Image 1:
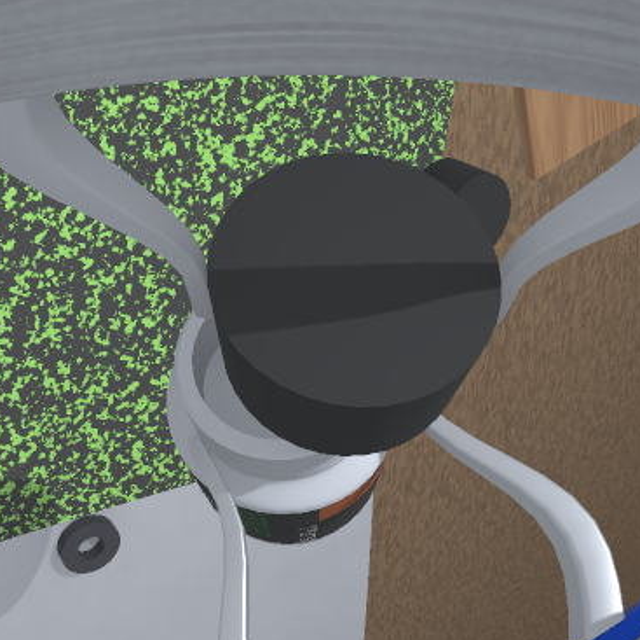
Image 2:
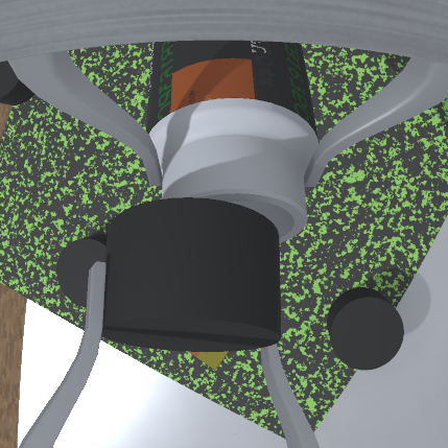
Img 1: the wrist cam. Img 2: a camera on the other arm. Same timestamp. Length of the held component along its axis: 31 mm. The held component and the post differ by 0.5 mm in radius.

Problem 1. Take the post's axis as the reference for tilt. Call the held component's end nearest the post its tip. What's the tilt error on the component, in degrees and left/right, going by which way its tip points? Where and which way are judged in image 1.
2° left
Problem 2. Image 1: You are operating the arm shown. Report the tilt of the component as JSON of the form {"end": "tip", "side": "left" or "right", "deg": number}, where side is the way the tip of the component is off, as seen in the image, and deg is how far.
{"end": "tip", "side": "left", "deg": 2}
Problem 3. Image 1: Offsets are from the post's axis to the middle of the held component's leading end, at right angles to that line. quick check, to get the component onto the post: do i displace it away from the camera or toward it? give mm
toward the camera, 1 mm
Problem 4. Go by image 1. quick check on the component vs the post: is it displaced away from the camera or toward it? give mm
away from the camera, 1 mm
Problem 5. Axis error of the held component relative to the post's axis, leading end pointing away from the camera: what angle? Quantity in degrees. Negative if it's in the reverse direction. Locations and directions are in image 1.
+1
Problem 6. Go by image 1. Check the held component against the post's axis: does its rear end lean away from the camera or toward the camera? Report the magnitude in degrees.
Toward, 1 degree
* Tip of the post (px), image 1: [278, 356]
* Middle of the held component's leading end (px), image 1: [343, 339]
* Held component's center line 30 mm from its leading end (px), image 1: [355, 271]
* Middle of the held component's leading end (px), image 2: [193, 237]
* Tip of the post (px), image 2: [234, 225]
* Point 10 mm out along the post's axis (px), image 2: [235, 254]
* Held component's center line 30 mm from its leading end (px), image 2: [189, 333]
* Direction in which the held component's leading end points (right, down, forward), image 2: [0.04, -0.98, 0.21]
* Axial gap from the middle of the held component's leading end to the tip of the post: 6 mm
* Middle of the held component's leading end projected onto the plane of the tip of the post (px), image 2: [193, 218]
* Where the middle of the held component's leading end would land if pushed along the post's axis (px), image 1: [342, 351]
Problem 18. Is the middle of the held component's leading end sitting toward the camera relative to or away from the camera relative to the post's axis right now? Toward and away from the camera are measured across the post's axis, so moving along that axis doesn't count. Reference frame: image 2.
Toward
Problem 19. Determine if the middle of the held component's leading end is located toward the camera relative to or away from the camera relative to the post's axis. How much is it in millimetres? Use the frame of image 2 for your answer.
Toward, 6 mm
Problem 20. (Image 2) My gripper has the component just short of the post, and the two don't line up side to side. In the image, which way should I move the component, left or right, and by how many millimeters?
Right, 13 mm
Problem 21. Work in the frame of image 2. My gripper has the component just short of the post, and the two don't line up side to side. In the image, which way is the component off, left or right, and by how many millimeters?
Left, 13 mm
